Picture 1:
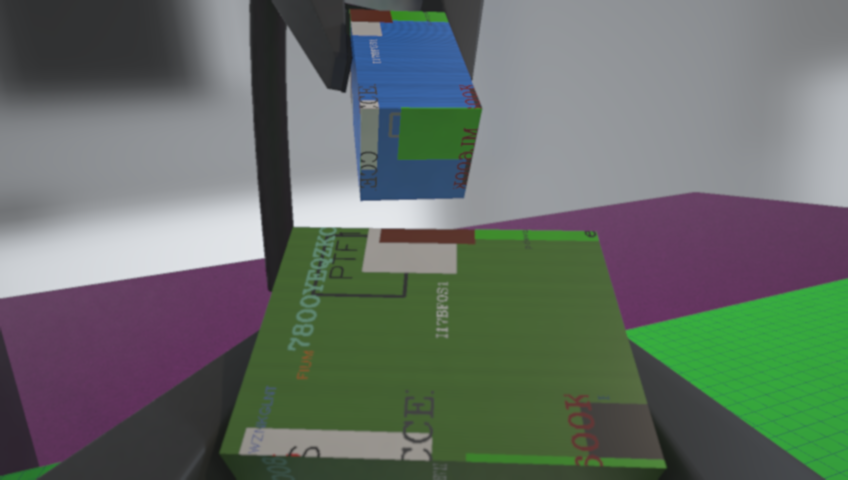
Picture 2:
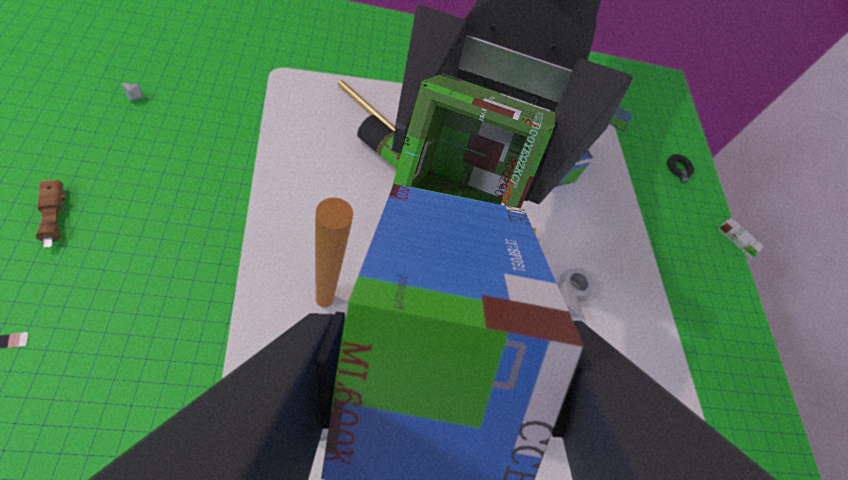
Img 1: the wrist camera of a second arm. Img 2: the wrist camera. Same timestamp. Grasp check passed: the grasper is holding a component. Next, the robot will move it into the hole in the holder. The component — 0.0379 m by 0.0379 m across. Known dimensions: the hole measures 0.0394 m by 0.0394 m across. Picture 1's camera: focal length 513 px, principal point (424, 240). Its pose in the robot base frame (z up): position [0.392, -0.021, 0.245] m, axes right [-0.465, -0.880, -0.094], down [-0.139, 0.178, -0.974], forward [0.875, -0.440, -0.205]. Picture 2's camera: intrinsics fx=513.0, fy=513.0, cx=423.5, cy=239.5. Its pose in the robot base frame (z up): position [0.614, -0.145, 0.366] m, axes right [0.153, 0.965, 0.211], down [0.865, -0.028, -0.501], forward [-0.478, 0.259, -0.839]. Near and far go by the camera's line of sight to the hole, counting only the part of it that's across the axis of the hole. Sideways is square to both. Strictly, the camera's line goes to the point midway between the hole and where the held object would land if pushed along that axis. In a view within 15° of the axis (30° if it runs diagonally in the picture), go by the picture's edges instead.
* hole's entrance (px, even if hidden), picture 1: (442, 311)
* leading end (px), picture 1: (417, 158)
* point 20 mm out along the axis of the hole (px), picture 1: (443, 248)
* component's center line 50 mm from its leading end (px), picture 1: (400, 79)
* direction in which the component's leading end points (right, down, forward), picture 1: [0.14, 0.73, -0.67]
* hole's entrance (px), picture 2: (464, 167)
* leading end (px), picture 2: (445, 256)
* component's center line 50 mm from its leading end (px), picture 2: (443, 352)
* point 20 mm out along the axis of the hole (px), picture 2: (456, 179)
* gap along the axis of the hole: 70.0 mm
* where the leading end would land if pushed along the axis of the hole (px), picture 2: (478, 191)
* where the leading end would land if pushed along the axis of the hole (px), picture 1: (403, 331)
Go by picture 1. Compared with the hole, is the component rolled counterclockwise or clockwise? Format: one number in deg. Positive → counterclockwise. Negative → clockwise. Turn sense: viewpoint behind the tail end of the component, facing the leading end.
+6
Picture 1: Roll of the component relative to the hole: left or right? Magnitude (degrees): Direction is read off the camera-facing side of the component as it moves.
right, 6°
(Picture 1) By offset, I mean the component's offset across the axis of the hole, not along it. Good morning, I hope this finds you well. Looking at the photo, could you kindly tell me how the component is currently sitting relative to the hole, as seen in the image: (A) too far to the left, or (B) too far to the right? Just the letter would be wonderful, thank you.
A
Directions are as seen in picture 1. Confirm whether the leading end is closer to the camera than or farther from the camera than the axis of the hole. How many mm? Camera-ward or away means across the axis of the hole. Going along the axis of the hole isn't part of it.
farther, 8.3 mm
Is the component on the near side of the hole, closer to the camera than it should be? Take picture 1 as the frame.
No
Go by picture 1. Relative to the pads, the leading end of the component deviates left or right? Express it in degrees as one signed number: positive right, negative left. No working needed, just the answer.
0
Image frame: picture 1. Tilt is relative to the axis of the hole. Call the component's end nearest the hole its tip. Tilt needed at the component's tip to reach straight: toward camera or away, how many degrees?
Toward, 3°
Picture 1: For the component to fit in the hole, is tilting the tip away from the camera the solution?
No
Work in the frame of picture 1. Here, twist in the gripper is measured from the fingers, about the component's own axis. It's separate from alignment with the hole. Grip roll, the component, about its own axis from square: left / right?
left
